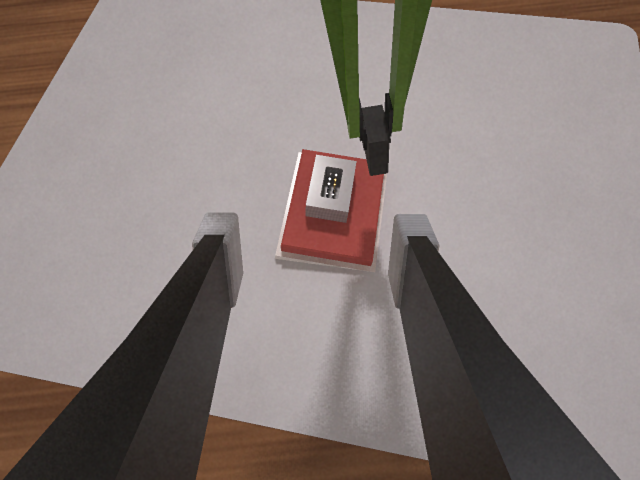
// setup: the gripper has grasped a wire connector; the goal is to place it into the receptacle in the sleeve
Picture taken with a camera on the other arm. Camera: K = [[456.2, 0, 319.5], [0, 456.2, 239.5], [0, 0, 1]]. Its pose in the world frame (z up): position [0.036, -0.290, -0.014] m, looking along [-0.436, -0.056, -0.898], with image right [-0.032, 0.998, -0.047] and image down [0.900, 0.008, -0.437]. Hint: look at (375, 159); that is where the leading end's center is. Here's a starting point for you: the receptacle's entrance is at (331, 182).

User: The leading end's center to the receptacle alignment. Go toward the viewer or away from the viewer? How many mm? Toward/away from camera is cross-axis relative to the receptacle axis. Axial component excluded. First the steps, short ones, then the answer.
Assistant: Leading end at (375, 159), receptacle at (331, 182)
Gap along the axis ≈ 26.7 mm
Pushed straight in, it lands at (368, 190)
Its miss has a component of 1.0 px toward the viewer
Scale that way ≈ 1.67 px/mm
Offset = 1.0 / 1.67 = 0.6 mm
Answer: 0.6 mm away
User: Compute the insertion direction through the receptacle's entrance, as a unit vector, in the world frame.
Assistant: [-0.01, -0.08, -1.00]
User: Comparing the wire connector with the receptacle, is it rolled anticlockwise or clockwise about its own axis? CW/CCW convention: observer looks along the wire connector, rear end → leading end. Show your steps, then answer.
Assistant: Across its leading end, its midline runs from (366, 160) to (385, 157)
Matched to the receptacle, that would run from (366, 158) to (385, 160)
So it's rolled about 16° anticlockwise
Answer: anticlockwise
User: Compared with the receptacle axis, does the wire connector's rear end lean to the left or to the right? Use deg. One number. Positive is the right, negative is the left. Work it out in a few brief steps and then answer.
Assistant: Leading end at (375, 159)
20 mm back along its center line: (375, 129)
If it were straight, that would be at (382, 131)
The difference has a component of 7.4 px to the left
At about 2.4 px/mm, that's 7.4 / 2.4 = 3.1 mm
Its rear end leans asin(3.1 / 20) = 9° that way, so its leading end points to the right
Answer: -9
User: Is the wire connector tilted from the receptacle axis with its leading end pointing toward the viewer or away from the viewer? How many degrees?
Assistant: 2 deg toward
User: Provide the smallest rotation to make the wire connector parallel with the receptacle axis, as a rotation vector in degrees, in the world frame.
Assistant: [-9, 3, 0]
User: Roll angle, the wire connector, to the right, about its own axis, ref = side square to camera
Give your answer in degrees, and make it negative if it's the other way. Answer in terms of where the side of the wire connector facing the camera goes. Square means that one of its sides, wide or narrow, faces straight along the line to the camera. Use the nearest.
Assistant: +10
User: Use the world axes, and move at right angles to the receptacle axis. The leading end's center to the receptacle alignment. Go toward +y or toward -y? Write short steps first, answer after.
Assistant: Move to the right ≈ -18.9 mm, along [0.15, 0.99, -0.09]
Move away from the viewer ≈ 0.6 mm, along [-0.99, 0.15, 0.00]
y: -18.9 × 0.99 + 0.6 × 0.15 = -18.6 mm
Answer: -y
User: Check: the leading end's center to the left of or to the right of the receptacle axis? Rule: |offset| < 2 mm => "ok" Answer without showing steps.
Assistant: right
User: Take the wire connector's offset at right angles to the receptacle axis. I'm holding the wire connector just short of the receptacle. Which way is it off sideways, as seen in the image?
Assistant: Right.
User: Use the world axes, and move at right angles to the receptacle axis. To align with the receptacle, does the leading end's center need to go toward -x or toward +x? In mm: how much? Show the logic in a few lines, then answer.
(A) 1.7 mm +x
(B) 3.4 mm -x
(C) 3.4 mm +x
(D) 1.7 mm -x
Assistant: Move to the right ≈ -18.9 mm, along [0.15, 0.99, -0.09]
Move away from the viewer ≈ 0.6 mm, along [-0.99, 0.15, 0.00]
x: -18.9 × 0.15 + 0.6 × -0.99 = -3.4 mm
Answer: B
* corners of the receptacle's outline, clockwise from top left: (325, 166), (343, 168), (337, 199), (320, 196)
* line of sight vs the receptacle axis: 32 deg
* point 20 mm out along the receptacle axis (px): (334, 159)
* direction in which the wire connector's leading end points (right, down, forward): [0.11, 0.47, 0.87]
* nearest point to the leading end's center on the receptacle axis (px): (335, 151)
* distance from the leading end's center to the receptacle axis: 18.9 mm
